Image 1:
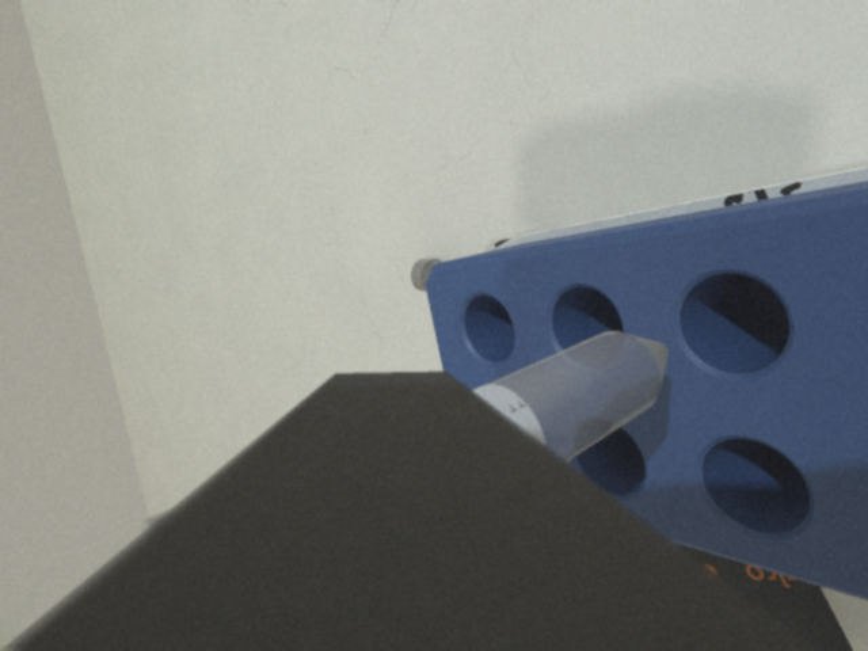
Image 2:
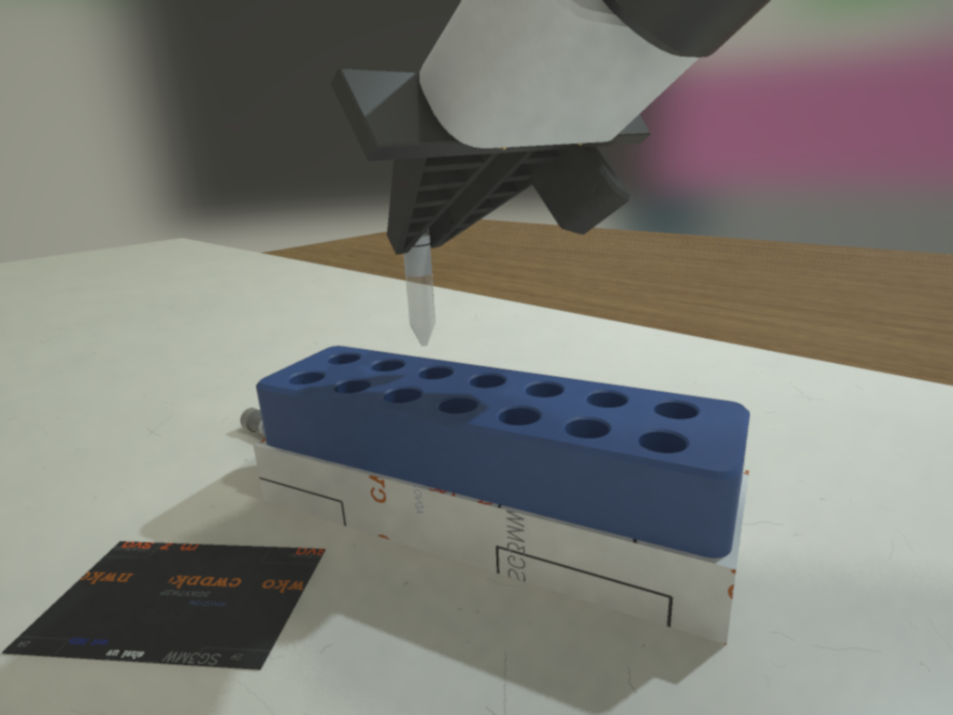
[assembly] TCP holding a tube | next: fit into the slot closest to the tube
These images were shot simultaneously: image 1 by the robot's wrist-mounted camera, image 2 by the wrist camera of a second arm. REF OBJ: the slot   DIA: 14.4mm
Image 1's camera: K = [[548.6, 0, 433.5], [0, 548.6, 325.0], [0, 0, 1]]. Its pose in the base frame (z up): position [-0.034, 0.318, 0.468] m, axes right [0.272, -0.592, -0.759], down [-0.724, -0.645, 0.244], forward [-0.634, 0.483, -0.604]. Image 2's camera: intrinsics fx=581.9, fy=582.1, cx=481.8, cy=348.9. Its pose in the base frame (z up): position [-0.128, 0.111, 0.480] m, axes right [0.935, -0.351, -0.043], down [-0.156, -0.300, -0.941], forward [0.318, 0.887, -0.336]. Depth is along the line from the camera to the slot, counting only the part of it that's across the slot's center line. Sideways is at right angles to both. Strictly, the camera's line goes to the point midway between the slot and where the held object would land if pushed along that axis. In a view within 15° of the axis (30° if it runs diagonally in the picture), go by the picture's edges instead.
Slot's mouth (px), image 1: (728, 325)
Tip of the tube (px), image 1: (659, 351)
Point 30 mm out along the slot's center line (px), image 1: (604, 395)
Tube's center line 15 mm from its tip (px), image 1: (592, 387)
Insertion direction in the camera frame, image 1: [0.76, -0.24, 0.60]
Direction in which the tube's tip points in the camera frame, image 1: [0.76, -0.25, 0.61]
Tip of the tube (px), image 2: (424, 345)
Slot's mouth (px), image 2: (435, 372)
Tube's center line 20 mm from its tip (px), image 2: (420, 298)
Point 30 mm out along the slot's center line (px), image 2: (430, 302)
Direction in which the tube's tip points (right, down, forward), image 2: [0.04, 0.94, 0.34]
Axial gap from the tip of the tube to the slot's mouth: 11.6 mm
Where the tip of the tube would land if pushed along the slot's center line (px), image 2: (426, 371)
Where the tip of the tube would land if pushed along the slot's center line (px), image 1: (700, 329)

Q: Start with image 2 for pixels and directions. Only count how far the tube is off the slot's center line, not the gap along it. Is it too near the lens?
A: No

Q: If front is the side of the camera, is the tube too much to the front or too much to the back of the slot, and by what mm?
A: Too much to the back, 1.7 mm.

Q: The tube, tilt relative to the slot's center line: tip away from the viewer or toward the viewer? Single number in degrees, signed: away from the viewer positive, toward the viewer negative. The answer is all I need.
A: 0
